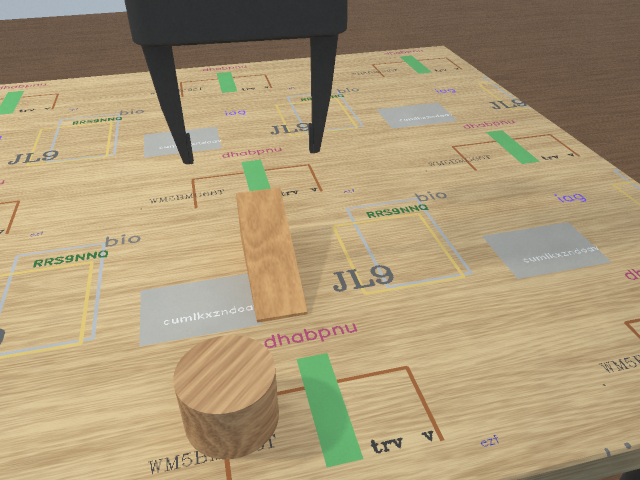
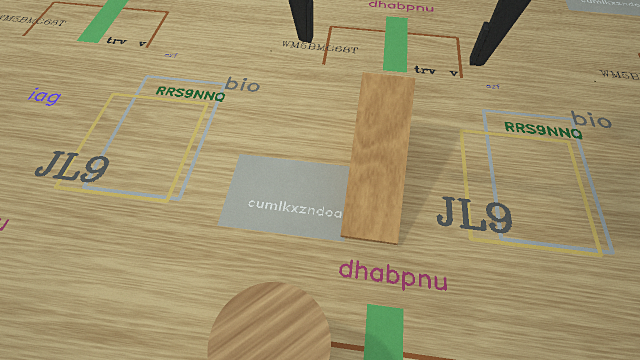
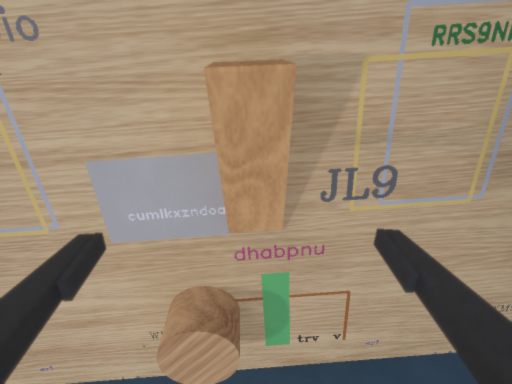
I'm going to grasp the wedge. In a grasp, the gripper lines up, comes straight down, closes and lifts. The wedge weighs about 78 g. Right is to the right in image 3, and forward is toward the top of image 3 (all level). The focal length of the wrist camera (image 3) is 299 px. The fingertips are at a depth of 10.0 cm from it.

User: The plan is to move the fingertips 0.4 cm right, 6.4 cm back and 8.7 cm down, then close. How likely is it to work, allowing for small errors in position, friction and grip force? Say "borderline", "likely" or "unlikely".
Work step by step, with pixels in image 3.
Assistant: Open fingertips: (183, 243) and (314, 241)
Their height above the table: 2.3 cm
Way in: clear.
Between the pads: nothing. They close 1.6 cm short of it.
Answer: unlikely

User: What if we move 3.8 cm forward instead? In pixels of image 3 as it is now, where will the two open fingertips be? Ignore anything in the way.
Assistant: (73, 123) and (397, 123)
